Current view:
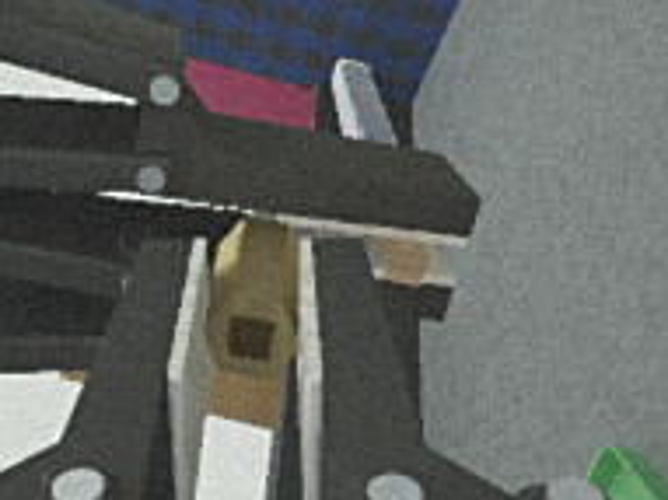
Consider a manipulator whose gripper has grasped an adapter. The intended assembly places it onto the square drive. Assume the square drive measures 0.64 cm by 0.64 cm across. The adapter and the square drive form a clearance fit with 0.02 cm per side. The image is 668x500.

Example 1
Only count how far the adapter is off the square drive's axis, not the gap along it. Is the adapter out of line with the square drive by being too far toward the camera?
Yes
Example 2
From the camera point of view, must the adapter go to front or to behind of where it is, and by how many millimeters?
To behind, 7.3 mm
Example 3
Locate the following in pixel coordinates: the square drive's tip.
(407, 267)
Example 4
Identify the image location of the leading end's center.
(261, 251)
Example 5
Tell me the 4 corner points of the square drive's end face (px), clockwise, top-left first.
(394, 247), (430, 254), (420, 286), (385, 279)
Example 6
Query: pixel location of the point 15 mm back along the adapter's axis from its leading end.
(256, 291)
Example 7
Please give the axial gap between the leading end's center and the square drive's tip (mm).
1.1
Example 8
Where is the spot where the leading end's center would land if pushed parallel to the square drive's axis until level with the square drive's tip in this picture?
(261, 248)
